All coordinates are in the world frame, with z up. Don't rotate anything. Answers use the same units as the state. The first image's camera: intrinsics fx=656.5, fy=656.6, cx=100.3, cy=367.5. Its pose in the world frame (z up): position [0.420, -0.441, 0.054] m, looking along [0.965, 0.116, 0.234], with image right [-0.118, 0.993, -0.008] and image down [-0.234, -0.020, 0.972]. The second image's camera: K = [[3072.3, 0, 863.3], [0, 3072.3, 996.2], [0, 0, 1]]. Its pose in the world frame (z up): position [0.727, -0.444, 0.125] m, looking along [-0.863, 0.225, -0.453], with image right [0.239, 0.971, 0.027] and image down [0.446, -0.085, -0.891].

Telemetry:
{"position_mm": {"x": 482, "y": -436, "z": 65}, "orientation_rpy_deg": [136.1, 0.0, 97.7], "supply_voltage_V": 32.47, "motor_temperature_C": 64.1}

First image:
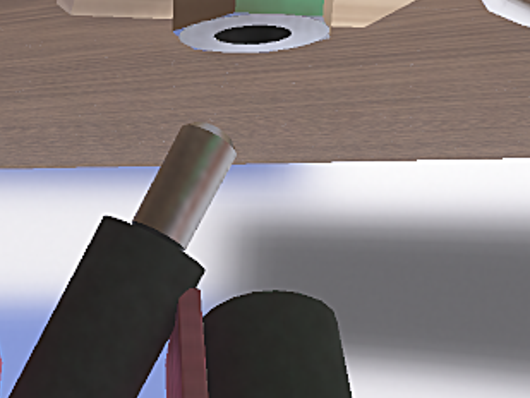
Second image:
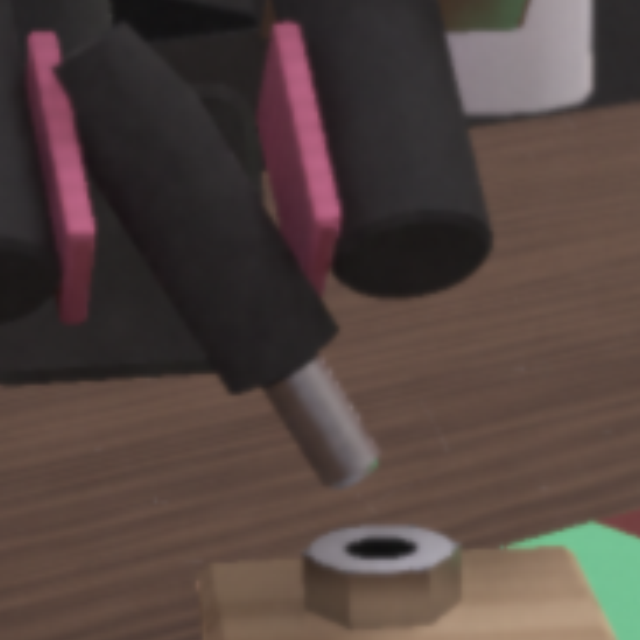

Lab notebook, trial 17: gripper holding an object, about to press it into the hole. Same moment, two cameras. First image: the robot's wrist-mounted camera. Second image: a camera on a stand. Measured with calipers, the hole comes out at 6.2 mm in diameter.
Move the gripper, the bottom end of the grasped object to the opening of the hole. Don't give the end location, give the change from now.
{"x": -3, "y": 2, "z": -7}

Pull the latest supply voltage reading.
32.47 V
